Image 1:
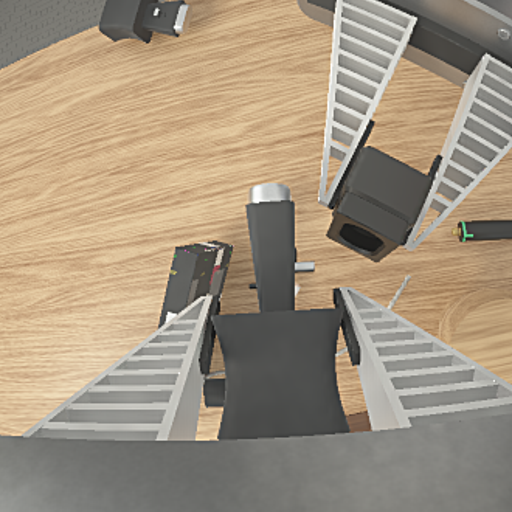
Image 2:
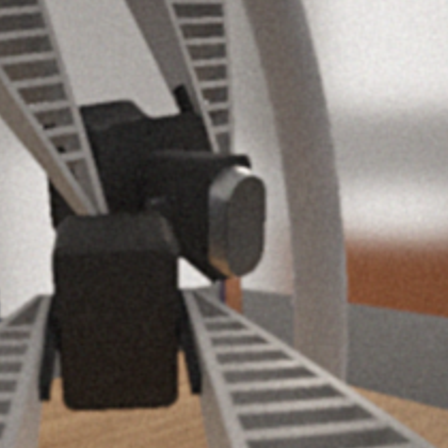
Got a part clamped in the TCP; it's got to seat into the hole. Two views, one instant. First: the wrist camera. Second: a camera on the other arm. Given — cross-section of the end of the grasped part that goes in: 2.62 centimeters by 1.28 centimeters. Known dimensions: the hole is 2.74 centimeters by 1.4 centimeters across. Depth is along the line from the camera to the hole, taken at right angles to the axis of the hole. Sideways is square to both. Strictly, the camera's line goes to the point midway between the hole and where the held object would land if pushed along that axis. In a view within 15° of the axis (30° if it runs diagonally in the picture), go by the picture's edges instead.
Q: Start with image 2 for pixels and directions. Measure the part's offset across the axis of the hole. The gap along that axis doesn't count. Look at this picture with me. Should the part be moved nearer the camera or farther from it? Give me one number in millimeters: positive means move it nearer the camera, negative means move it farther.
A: -2.6 mm

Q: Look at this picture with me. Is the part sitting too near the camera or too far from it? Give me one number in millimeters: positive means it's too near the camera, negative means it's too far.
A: +2.6 mm

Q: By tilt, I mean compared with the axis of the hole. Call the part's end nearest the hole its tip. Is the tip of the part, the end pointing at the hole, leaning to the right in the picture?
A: Yes

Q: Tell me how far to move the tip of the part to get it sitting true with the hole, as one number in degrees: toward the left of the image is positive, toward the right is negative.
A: 30°

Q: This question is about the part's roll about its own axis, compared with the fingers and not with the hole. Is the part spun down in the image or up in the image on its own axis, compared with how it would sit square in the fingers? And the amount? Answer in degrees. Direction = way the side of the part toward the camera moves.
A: 0°

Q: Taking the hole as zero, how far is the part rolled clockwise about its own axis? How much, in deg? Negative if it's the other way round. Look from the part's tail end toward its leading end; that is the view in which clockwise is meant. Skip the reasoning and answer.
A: 0

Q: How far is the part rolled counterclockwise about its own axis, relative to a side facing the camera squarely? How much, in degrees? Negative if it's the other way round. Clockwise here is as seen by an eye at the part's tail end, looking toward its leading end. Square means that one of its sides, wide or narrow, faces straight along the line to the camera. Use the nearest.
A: -28
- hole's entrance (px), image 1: (359, 240)
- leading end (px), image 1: (269, 196)
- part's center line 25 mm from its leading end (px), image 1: (275, 277)
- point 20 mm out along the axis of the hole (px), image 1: (332, 294)
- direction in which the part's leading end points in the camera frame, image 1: [-0.05, -0.99, 0.10]
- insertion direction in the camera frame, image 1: [0.47, -0.88, 0.03]
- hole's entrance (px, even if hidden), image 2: (116, 284)
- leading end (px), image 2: (247, 227)
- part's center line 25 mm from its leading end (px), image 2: (181, 200)
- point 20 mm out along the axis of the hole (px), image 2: (114, 252)
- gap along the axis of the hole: 3.4 mm
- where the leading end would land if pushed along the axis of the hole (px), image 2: (250, 232)
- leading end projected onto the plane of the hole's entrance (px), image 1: (274, 187)

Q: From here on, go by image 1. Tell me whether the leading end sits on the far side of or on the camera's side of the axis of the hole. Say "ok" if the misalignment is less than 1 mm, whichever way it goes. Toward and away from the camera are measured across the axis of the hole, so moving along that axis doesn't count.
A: camera's side

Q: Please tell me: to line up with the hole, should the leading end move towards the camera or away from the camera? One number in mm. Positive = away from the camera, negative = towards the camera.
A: 10.0

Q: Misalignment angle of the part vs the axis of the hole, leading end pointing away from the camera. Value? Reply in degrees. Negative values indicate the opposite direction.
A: 3
